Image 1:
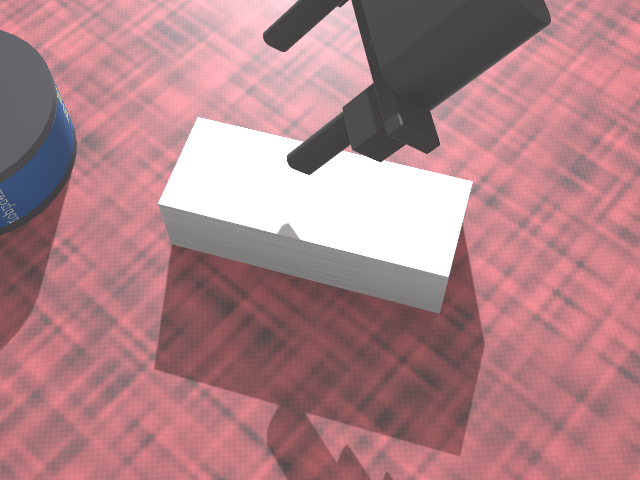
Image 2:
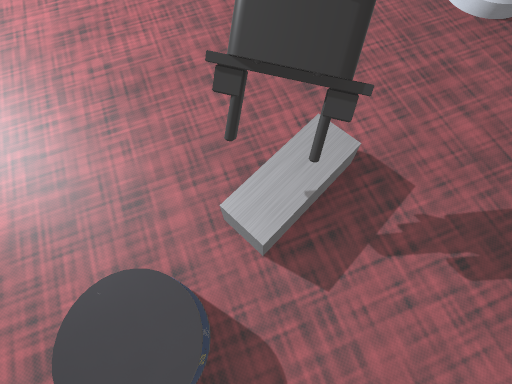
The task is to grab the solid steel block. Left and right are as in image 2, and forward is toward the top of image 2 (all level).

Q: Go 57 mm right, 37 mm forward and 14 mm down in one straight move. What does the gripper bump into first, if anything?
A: Nothing
